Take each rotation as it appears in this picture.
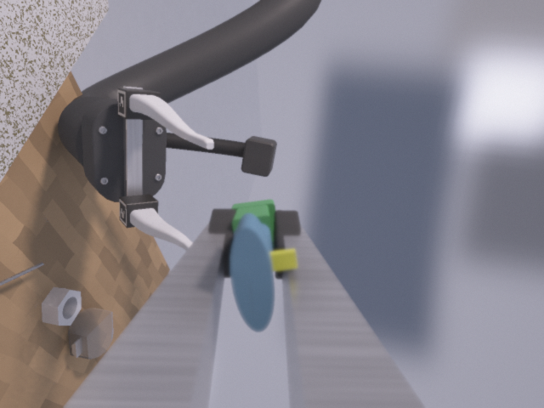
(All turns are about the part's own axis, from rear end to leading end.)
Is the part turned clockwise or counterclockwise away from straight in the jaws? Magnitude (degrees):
counterclockwise, 9°
